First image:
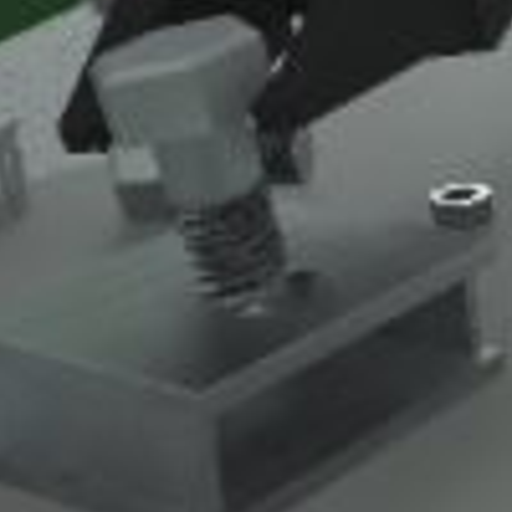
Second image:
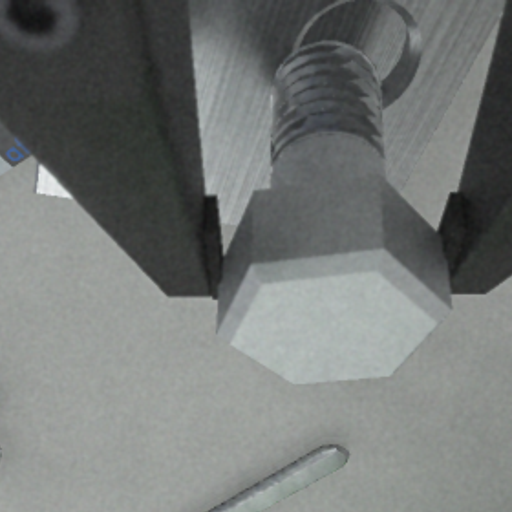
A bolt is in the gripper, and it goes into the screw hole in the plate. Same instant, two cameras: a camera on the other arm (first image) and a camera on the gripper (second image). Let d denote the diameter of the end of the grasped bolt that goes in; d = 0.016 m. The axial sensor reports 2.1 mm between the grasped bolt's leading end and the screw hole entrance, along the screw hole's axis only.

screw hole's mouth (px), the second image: (355,62)
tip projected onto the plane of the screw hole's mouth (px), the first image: (248,296)
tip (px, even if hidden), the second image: (325,86)
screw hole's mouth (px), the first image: (278,292)
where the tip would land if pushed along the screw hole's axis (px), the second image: (323,77)
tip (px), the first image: (246,284)
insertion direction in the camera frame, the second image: [-0.12, -0.83, 0.54]
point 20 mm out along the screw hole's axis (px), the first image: (267,178)
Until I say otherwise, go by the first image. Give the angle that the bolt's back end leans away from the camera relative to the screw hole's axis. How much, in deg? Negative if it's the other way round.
-1
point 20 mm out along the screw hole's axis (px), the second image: (383,151)
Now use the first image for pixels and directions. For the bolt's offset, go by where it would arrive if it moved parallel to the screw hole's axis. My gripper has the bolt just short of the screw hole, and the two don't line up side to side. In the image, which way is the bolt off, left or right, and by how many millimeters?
Left, 5.0 mm
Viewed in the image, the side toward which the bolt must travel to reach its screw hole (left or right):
Right
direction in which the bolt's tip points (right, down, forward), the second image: [0.02, -0.89, 0.45]
